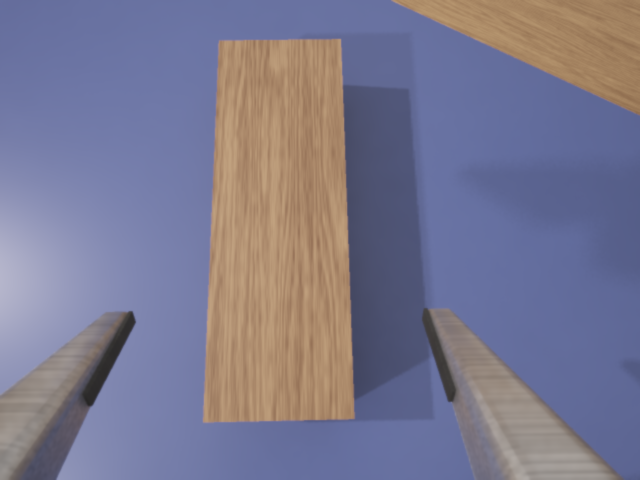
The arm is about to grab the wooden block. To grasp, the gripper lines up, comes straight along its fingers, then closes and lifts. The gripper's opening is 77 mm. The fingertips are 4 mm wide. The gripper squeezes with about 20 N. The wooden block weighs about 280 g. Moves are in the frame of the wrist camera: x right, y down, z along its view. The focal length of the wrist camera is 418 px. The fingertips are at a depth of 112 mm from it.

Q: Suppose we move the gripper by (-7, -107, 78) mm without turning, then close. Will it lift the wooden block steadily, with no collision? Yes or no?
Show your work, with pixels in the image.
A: Open fingertips: (196, 48) and (365, 47)
Their height above the table: 62 mm
Way in: clear.
Between the pads: nothing. They close 29 mm short of it.
Answer: No

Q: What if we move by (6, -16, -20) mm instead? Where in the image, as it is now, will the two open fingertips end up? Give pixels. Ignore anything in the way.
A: (119, 258) and (471, 255)

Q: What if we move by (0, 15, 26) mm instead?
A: (170, 346) and (403, 343)

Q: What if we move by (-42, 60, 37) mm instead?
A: (64, 464) and (280, 462)

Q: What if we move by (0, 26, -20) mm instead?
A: (94, 451) and (444, 446)
